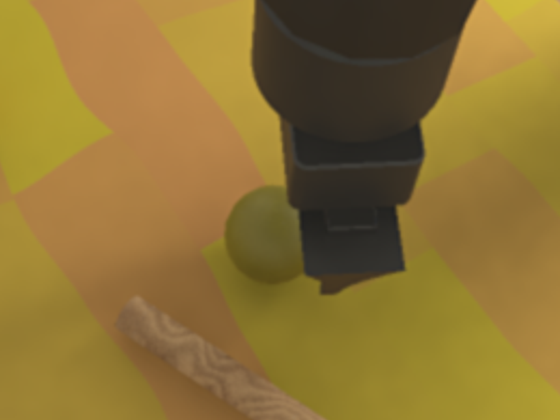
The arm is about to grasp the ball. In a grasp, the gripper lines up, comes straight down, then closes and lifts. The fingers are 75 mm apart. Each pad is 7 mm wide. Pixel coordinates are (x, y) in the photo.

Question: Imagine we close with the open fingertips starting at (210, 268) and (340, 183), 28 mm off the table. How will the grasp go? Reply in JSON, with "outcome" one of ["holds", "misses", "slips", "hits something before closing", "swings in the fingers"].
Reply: {"outcome": "holds"}
